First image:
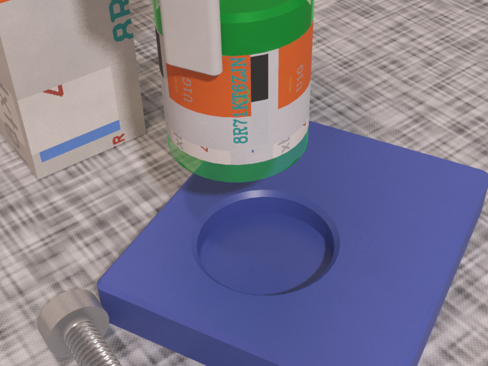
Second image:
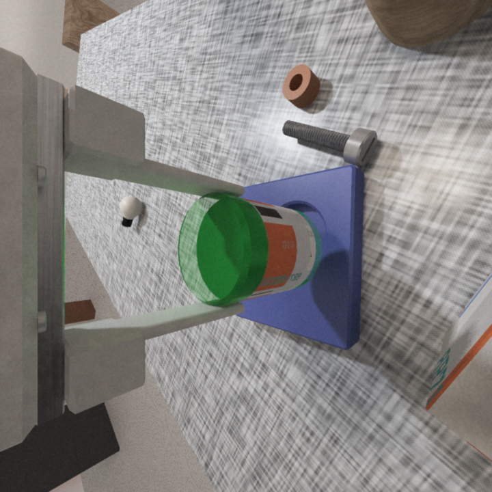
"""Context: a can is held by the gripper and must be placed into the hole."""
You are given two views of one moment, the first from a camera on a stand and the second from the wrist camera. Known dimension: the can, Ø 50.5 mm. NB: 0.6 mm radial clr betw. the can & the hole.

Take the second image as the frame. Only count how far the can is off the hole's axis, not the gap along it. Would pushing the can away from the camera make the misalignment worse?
No
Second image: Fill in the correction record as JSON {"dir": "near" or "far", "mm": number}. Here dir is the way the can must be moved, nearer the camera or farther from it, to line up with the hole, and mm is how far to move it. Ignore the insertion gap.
{"dir": "far", "mm": 16}
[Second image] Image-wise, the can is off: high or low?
Low
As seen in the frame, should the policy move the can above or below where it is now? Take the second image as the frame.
Above
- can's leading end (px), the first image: (237, 140)
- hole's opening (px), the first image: (265, 238)
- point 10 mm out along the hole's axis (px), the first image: (265, 219)
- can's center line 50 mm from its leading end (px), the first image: (233, 16)
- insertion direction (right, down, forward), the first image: [0.02, 0.76, 0.65]
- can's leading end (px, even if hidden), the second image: (286, 249)
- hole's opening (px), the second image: (293, 236)
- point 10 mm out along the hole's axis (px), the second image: (286, 235)
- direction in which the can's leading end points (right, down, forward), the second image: [0.68, 0.00, 0.73]
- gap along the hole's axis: 34 mm
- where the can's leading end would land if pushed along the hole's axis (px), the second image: (311, 249)
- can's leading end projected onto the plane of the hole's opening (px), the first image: (240, 209)
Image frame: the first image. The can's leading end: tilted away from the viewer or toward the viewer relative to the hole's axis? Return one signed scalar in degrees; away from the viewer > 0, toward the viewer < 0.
0
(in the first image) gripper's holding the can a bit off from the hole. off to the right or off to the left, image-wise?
to the left
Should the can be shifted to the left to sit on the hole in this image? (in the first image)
No
